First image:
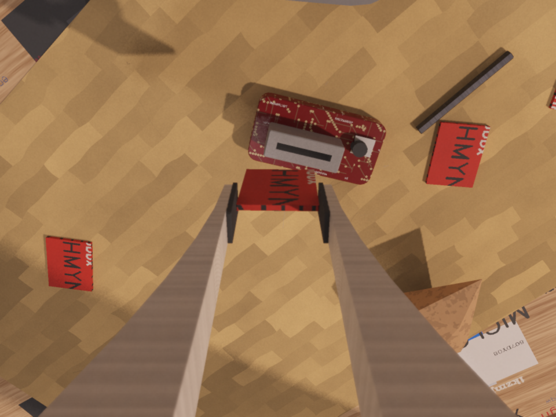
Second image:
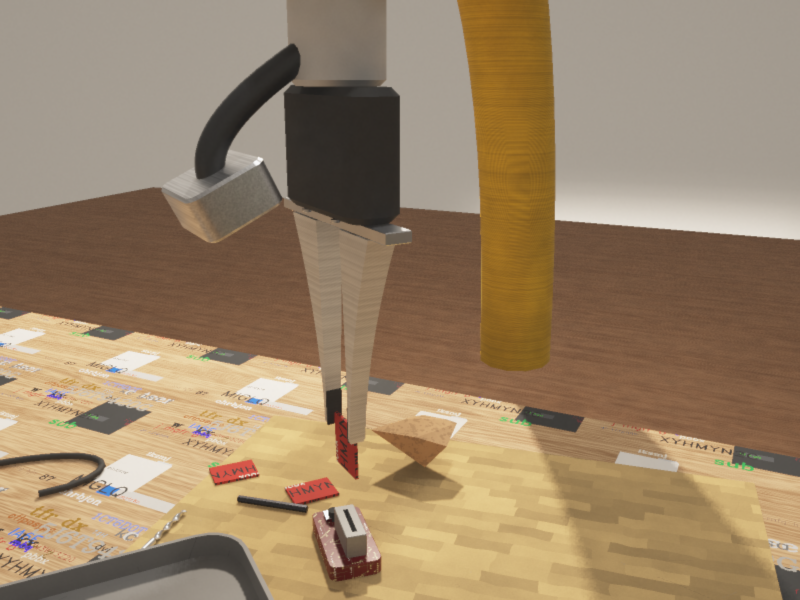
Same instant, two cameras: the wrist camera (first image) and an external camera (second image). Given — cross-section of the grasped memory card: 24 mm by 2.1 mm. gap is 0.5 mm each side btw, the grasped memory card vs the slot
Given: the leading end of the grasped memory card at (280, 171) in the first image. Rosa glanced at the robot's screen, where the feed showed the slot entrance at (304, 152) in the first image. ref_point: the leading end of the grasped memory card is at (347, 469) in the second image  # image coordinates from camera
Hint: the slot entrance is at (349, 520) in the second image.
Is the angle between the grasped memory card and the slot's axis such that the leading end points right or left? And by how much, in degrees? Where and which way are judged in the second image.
right, 1°

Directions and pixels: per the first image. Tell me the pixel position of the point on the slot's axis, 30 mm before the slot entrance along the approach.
(308, 176)

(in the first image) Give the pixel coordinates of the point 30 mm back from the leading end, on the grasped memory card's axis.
(277, 205)

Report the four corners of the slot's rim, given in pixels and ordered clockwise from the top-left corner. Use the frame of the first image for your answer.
(277, 142), (332, 155), (330, 161), (275, 149)

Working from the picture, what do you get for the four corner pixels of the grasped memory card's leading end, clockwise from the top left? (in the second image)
(336, 461), (339, 460), (358, 479), (355, 480)

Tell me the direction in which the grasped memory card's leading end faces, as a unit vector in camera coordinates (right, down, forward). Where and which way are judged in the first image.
[0.03, -0.40, 0.92]

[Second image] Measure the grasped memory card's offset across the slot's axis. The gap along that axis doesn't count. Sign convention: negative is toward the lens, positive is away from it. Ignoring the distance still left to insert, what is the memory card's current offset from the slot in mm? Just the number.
-12.4

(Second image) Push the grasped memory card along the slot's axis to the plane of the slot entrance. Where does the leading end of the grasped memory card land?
(348, 532)

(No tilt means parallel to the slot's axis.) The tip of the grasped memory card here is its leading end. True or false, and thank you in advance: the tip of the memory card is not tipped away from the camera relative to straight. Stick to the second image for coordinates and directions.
False

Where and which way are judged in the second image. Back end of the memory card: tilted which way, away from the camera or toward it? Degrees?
Toward the camera, 2°

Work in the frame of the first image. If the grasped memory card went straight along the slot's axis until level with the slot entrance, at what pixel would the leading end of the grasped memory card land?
(279, 138)

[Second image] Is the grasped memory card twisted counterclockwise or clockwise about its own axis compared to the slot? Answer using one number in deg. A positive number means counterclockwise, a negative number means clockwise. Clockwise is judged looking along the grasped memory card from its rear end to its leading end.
14

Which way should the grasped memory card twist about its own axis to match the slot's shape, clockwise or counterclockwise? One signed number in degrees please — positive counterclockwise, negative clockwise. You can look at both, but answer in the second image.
-14

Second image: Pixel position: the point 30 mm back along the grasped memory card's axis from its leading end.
(345, 423)

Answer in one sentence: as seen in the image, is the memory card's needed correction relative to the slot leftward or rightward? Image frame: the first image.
Its needed correction is rightward.

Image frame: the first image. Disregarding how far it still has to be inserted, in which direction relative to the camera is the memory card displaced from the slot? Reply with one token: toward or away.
toward
